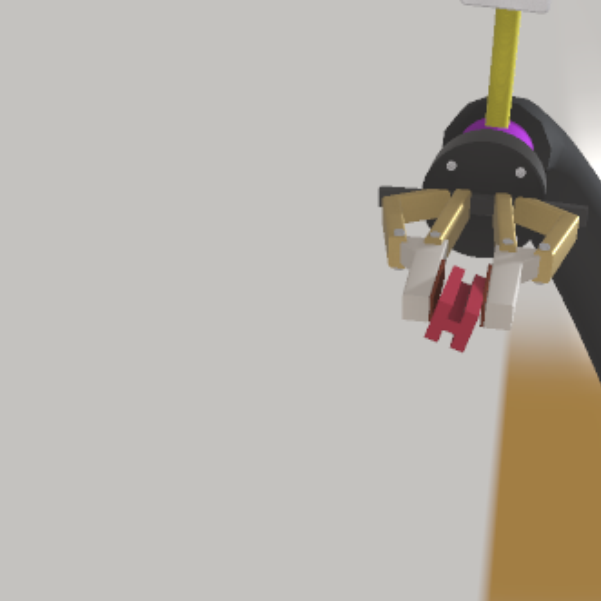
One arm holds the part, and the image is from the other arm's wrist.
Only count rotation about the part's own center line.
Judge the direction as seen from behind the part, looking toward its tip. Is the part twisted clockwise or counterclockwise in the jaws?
counterclockwise
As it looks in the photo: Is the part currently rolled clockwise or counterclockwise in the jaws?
clockwise
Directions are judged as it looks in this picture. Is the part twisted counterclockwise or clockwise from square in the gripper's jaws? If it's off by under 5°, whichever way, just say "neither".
clockwise
